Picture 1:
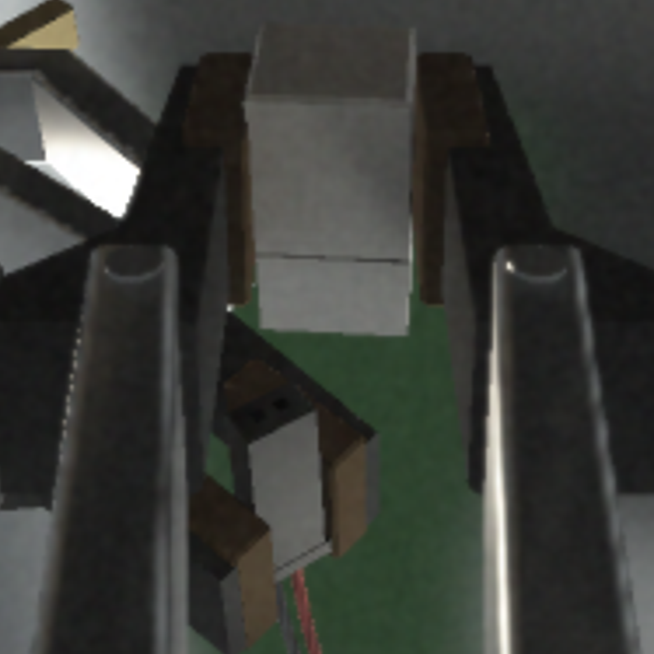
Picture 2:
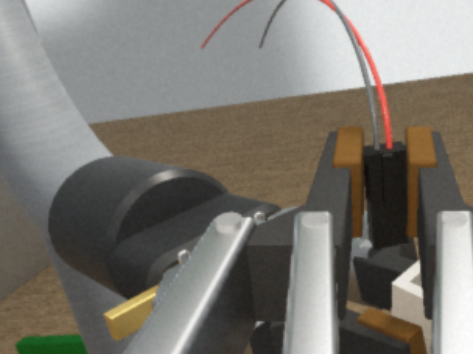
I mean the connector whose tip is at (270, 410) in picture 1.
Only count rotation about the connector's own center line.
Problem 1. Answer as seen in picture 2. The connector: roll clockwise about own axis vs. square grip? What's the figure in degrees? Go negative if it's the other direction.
-14.5

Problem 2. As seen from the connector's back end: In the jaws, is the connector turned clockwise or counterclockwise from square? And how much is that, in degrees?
14.5° counterclockwise

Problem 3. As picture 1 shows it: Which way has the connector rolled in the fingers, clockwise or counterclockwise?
Clockwise

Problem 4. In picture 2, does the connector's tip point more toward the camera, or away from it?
Away
